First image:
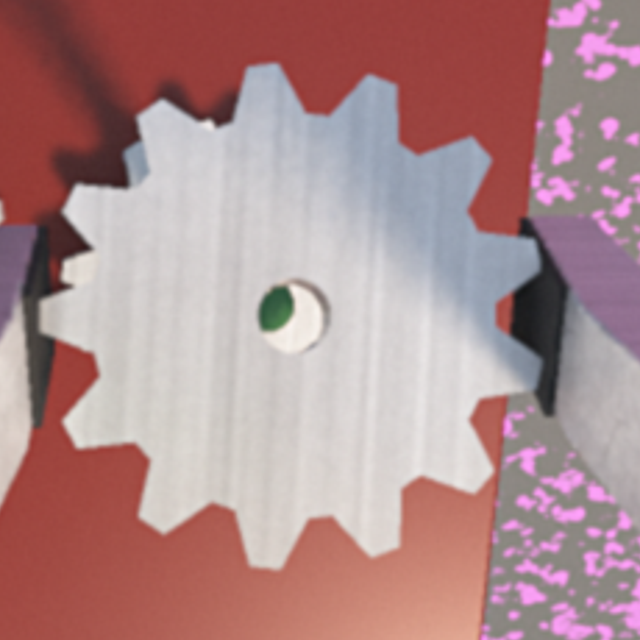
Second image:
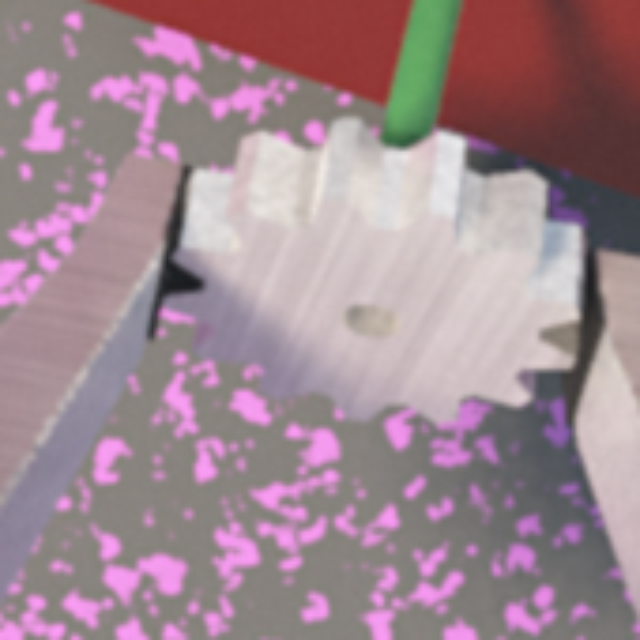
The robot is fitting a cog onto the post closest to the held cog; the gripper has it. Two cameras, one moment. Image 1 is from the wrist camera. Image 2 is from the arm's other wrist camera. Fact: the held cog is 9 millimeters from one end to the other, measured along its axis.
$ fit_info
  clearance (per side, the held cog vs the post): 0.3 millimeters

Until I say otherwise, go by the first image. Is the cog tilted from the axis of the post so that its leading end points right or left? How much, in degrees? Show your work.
Leading end at (287, 319)
10 mm back along its center line: (295, 315)
If it were straight, that would be at (304, 329)
The difference has a component of 9.5 px left
At about 11.96 px/mm, that's 9.5 / 11.96 = 0.8 mm
Its back end leans asin(0.8 / 10) = 5° that way, so its leading end points right
=> right, 5°
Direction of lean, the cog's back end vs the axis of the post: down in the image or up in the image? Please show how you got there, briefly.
Leading end at (287, 319)
10 mm back along its center line: (295, 315)
If it were straight, that would be at (304, 329)
The difference has a component of 14.1 px up in the image
At about 12.04 px/mm, that's 14.1 / 12.04 = 1.2 mm
Its back end leans asin(1.2 / 10) = 7° that way, so its leading end points down in the image
=> up
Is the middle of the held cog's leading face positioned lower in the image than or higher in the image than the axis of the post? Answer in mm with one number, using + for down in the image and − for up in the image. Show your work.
Leading end at (287, 319), post at (268, 305)
Gap along the axis ≈ 14.2 mm
Pushed straight on, it lands at (267, 306)
Its miss has a component of 1.6 px down in the image
Scale that way ≈ 9.99 px/mm
Offset = 1.6 / 9.99 = 0.2 mm
=> 0.2
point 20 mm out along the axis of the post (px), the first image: (298, 322)
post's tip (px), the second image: (403, 147)
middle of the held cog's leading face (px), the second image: (381, 244)
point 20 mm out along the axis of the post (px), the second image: (370, 287)
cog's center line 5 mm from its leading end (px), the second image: (376, 285)
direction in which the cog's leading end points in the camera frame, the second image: [0.11, -0.80, 0.59]
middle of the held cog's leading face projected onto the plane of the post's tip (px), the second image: (404, 147)
